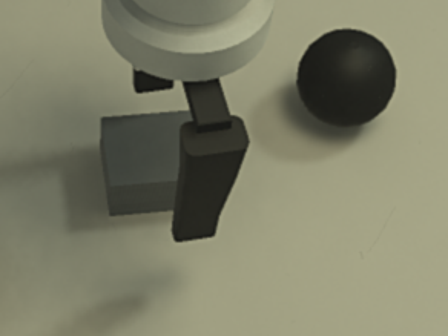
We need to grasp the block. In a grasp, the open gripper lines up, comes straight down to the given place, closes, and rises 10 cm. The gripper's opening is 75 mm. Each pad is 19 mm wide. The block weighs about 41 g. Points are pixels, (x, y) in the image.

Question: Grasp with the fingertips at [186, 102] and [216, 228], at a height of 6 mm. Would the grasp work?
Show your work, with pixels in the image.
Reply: Way in: clear.
The fingers overlap it by 19 mm from their tips.
Width at the pads: 39 mm
Once gripped, the pads press on it head-on.
Weight: about 41 g
Center of mass: [153, 162], 21 mm horizontally from the middle of where it's gripped
The pads can hold that.
Answer: Yes.
